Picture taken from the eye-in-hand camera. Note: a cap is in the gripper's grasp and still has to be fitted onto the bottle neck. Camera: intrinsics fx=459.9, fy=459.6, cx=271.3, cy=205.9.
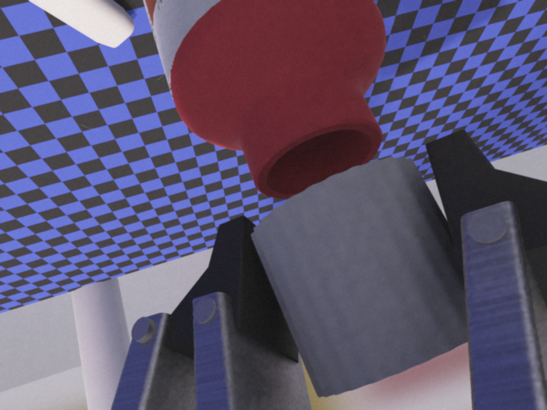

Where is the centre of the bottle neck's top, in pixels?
[319, 164]

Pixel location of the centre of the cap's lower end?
[332, 204]

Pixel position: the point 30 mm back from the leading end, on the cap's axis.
[404, 352]

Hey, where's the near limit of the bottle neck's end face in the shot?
[306, 134]

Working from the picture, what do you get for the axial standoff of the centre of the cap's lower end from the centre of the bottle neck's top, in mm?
9.3 mm

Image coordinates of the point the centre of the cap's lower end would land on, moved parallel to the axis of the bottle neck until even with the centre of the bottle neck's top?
[315, 164]

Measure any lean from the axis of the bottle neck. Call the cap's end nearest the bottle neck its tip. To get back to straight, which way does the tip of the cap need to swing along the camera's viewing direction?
Away from the camera

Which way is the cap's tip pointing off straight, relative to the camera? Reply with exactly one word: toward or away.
toward

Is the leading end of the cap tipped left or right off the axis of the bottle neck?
left

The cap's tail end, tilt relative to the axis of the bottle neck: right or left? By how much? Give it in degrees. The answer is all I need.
right, 3°

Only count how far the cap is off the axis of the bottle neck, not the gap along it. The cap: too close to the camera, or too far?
Too close

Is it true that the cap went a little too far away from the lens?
No

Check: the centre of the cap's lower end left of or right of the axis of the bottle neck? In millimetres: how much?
left, 0.8 mm

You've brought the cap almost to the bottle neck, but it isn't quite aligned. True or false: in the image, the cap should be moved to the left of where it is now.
False
